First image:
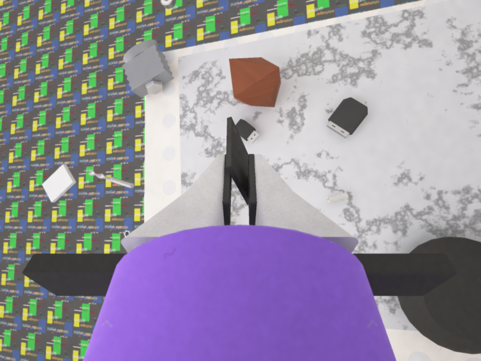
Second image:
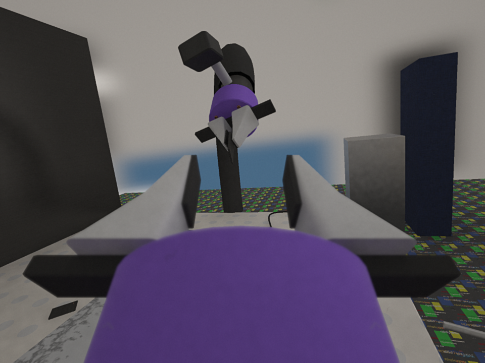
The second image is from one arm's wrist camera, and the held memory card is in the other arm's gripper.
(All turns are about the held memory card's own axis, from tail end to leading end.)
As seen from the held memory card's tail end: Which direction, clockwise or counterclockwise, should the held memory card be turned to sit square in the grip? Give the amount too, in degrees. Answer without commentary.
Clockwise, 20°
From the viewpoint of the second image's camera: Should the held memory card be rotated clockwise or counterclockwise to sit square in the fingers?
Counterclockwise
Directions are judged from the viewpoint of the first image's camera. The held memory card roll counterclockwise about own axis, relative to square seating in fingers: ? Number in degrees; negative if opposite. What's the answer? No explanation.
+20
